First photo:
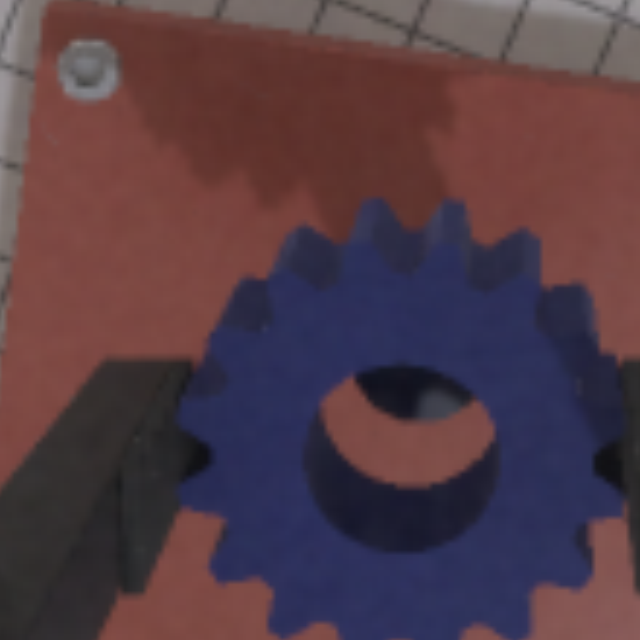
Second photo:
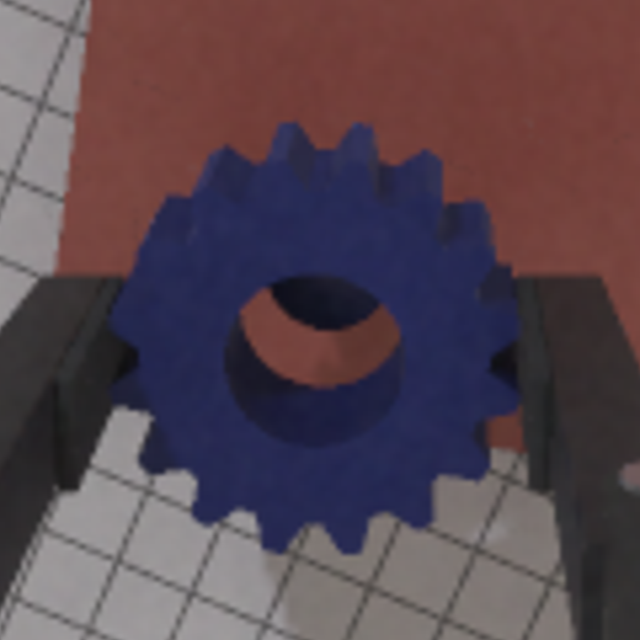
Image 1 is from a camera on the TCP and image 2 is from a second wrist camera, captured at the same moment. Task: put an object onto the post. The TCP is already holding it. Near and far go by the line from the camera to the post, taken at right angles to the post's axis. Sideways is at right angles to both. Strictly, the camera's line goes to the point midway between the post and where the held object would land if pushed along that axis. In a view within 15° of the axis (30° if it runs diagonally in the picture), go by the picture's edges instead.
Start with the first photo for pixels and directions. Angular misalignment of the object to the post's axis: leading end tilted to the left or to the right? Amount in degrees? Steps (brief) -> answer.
Leading end at (411, 399)
10 mm back along its center line: (405, 437)
If it were straight, that would be at (412, 440)
The difference has a component of 7.2 px to the left
At about 11.8 px/mm, that's 7.2 / 11.8 = 0.6 mm
Its back end leans asin(0.6 / 10) = 3° that way, so its leading end points to the right
Answer: right, 3°

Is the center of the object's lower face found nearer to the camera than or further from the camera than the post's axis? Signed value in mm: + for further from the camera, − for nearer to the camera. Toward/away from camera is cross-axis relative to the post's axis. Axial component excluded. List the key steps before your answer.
The first photo: leading end at (411, 399), post at (421, 356)
The second photo: leading end at (323, 306), post at (327, 268)
Let g be the gap along the axis, d the offset away from the first photo's camera, and s the offset to the right in the first photo
s ≈ -1.0 mm
In the first photo it looks 3.7 mm out along the axis: 0.32 g + 0.95 d + 0.01 s = 3.7
In the second photo it looks 3.5 mm out along the axis: 0.3 g - 0.88 d + 0.38 s = 3.5
Solving: g = 12.3 mm, d = -0.2 mm
Answer: -0.2
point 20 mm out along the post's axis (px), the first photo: (424, 432)
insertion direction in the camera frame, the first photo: [-0.06, -0.19, 0.98]
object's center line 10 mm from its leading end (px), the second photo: (318, 341)
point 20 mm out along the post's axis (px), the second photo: (303, 327)
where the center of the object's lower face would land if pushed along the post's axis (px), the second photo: (337, 271)
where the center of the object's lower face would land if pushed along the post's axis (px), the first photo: (410, 354)
